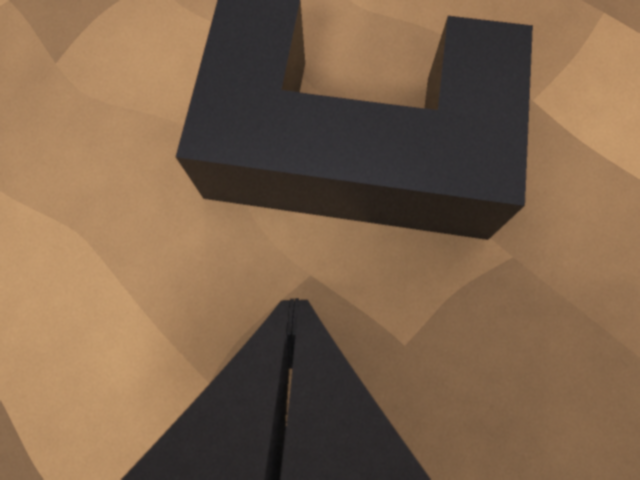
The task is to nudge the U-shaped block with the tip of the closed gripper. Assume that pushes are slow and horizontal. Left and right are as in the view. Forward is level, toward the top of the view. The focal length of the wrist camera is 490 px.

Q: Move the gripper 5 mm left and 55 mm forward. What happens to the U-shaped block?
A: It slides, and turns clockwise by about 20° (seen from above).

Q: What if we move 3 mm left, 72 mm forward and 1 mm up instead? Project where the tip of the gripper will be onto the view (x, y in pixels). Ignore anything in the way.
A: (290, 108)

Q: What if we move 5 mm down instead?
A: (296, 316)

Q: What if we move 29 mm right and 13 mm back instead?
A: (390, 358)

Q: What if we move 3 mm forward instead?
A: (295, 306)
